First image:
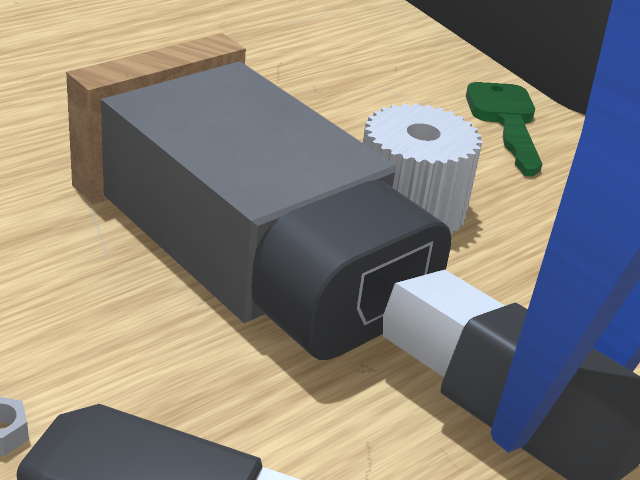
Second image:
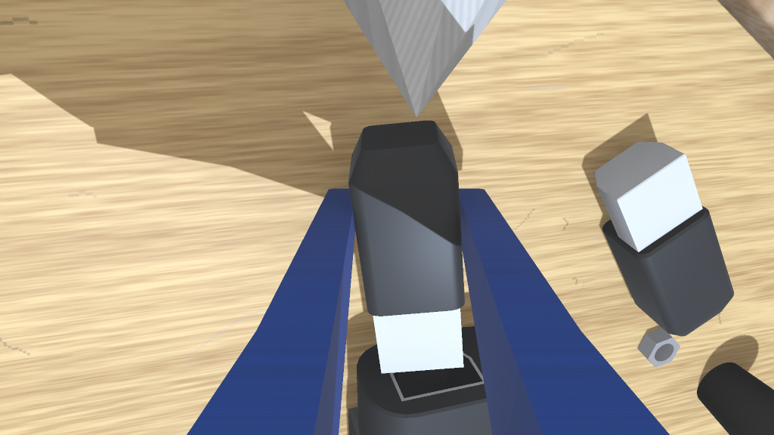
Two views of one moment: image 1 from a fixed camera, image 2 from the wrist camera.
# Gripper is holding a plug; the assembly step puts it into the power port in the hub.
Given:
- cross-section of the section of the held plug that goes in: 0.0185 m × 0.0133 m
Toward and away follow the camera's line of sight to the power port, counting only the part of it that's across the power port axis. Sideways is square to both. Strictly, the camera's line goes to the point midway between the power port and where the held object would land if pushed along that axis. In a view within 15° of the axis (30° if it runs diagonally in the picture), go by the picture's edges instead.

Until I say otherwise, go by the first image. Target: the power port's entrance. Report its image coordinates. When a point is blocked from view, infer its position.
(393, 285)
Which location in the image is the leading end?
(409, 302)
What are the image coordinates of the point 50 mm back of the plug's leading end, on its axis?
(618, 436)
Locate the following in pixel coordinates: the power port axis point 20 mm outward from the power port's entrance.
(462, 338)
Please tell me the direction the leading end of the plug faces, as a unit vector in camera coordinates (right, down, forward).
[-0.72, -0.45, 0.52]
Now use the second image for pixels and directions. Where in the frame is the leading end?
(421, 351)
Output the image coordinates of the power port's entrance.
(433, 370)
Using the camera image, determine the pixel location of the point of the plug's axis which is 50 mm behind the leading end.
(401, 154)
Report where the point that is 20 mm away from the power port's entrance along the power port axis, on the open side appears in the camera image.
(436, 298)
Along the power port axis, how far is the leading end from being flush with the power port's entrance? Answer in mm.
3.5 mm
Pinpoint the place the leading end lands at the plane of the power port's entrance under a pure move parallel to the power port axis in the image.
(420, 362)
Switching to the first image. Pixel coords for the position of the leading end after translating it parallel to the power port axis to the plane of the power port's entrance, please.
(398, 294)
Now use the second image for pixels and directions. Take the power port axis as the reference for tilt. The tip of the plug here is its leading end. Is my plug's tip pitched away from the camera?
Yes.
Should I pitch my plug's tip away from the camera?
No.
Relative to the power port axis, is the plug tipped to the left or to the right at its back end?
Left
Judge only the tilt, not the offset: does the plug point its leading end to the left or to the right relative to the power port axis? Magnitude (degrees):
Right, 5.7 deg
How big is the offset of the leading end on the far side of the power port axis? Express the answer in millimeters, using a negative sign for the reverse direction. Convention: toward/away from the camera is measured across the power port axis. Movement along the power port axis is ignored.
2.2
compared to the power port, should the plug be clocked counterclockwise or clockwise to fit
counterclockwise
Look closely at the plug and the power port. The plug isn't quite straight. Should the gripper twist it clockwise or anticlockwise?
anticlockwise
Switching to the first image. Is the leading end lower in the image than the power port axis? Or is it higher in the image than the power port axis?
Lower
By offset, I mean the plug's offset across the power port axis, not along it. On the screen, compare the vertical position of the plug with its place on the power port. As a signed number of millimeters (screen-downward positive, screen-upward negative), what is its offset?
+0.8 mm
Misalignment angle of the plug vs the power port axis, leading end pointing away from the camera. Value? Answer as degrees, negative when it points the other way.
-4.2
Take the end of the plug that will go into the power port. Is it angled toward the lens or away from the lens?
Toward the lens
